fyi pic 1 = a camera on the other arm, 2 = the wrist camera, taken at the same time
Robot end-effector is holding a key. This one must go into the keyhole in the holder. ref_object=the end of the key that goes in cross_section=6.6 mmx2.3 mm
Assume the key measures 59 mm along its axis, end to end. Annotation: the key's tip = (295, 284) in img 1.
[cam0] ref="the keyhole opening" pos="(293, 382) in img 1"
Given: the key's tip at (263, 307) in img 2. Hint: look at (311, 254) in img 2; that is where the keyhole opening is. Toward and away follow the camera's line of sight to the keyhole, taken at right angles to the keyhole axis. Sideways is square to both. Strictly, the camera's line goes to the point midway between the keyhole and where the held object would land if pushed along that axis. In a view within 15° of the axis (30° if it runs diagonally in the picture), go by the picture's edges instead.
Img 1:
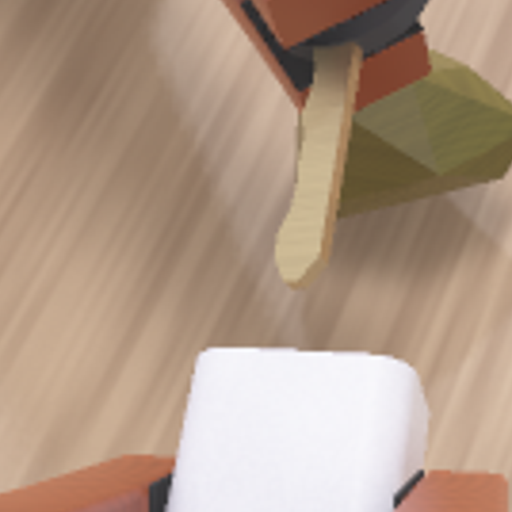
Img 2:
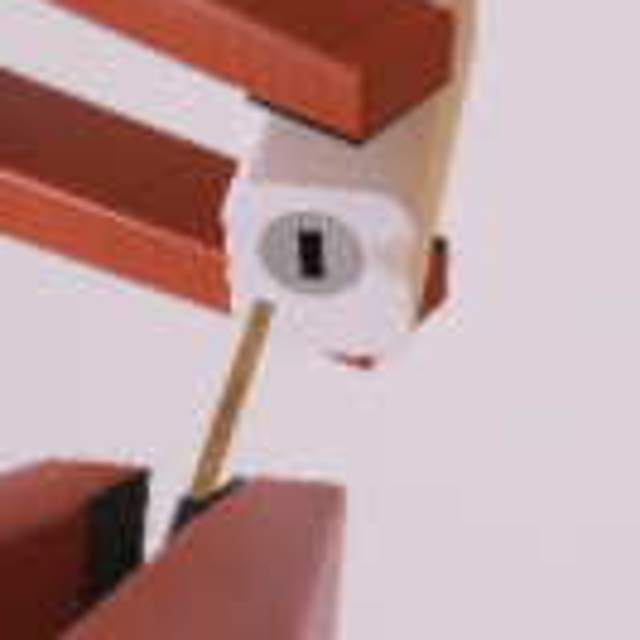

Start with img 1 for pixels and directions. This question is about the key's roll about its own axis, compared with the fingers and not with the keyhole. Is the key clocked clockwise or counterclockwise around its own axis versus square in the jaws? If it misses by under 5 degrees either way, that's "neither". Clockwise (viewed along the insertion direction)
Clockwise
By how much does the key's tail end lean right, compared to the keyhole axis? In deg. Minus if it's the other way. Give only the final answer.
0.0
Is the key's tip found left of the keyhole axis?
Yes
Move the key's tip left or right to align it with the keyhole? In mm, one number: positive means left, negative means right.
-1.7
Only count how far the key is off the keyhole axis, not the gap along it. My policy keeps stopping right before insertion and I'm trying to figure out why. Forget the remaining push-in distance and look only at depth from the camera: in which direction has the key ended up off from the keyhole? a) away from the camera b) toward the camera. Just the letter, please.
b
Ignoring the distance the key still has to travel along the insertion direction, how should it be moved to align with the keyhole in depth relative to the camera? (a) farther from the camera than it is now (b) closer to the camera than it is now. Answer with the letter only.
a
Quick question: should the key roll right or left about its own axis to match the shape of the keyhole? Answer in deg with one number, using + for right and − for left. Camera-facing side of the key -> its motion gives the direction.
17.5
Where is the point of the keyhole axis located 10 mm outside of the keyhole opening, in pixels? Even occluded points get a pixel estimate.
(306, 306)
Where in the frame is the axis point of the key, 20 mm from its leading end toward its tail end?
(319, 142)
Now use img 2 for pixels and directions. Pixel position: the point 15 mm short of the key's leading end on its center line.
(232, 398)
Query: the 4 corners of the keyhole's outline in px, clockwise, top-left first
(297, 228), (322, 231), (324, 279), (300, 277)
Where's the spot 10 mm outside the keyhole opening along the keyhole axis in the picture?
(294, 308)
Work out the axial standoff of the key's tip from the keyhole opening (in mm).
11.3
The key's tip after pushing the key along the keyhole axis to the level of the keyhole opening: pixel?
(284, 246)
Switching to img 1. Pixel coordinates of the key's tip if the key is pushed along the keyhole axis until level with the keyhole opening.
(280, 372)
